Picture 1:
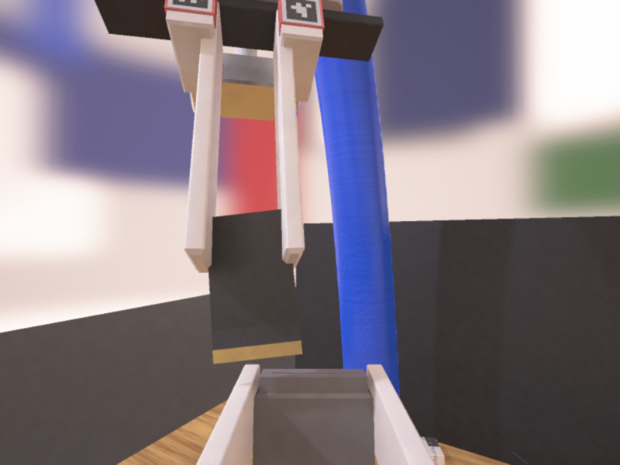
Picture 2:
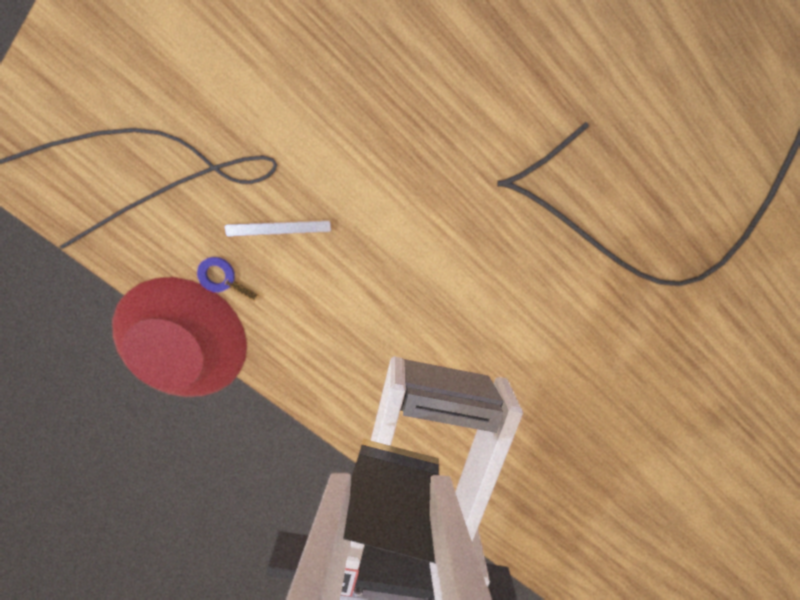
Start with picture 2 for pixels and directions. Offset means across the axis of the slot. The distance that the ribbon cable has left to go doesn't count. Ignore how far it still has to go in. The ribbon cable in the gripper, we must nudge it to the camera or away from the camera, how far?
To the camera, 5.3 mm.
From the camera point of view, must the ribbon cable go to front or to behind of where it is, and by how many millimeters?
To front, 5.3 mm
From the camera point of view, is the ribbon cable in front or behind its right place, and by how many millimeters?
Behind, 5.3 mm
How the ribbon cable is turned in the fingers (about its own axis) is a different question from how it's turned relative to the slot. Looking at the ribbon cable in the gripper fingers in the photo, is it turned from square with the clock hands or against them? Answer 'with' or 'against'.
with
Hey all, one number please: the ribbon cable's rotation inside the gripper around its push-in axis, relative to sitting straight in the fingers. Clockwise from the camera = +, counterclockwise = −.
12°
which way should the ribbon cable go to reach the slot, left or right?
right
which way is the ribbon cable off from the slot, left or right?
left
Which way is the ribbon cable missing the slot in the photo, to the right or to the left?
It's missing it to the left.
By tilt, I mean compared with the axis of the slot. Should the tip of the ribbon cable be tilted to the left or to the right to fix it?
The tip should be tilted to the left.
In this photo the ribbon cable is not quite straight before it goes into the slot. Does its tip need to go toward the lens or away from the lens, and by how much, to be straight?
Toward the lens, 5°
